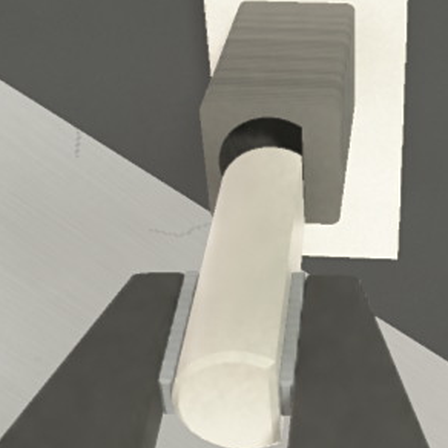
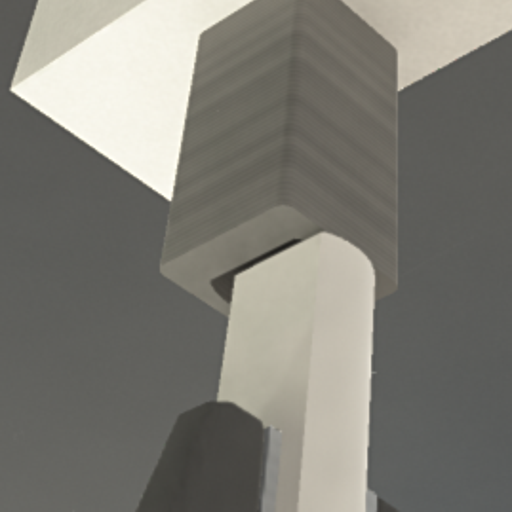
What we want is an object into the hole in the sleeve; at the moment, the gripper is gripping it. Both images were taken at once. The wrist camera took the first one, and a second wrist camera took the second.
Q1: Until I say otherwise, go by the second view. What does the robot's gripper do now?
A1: Move the object 2.4 mm to the left and 2.5 mm further from the camera. Then guide it straight in.
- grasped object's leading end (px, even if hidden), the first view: (273, 190)
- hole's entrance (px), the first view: (272, 165)
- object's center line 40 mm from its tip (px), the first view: (239, 406)
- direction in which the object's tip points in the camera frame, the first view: [0.03, -0.65, 0.76]
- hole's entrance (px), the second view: (278, 278)
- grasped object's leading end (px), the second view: (305, 268)
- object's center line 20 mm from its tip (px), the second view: (286, 466)
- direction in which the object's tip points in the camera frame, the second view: [0.06, -0.63, 0.78]
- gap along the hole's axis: 0.3 mm
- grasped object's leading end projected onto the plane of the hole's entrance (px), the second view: (305, 265)
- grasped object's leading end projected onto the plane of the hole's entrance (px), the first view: (274, 189)
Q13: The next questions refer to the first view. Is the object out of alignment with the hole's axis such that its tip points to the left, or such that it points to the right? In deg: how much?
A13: left, 2°
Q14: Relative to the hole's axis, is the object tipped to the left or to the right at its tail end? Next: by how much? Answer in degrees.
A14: right, 2°
